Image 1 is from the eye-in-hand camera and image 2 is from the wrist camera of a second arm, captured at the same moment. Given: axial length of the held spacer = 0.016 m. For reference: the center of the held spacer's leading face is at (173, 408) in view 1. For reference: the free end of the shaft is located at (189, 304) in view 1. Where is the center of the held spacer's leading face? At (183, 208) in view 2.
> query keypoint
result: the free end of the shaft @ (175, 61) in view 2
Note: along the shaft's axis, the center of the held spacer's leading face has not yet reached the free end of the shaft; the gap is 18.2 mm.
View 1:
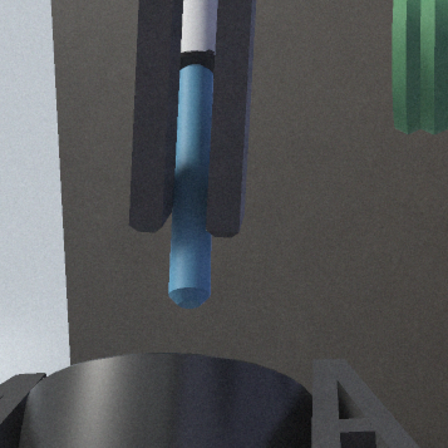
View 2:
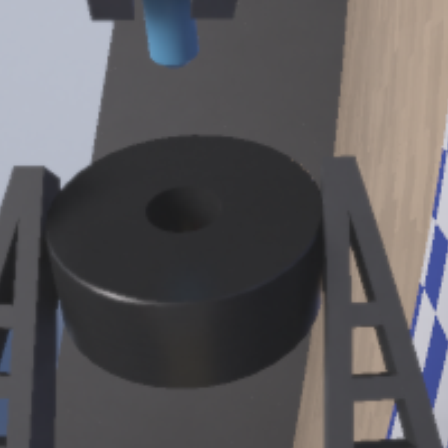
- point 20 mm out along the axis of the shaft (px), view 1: (185, 438)
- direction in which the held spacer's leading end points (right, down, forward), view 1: [-0.02, -0.76, 0.65]
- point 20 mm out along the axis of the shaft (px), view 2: (189, 172)
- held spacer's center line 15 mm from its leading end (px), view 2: (190, 287)
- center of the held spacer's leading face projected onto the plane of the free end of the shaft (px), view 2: (169, 103)
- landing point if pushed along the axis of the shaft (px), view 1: (177, 281)
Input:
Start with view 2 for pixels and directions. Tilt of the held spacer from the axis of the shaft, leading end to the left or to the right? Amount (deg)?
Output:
right, 1.4°
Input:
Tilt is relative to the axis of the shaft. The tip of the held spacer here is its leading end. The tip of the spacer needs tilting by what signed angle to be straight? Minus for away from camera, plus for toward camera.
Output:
+4.9°
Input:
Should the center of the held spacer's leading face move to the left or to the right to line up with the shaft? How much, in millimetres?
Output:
right, 1.5 mm
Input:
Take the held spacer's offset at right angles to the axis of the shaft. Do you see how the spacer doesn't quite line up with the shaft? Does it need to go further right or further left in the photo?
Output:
It needs to go further right.
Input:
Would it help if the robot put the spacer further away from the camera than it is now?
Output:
Yes
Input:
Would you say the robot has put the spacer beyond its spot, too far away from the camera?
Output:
No
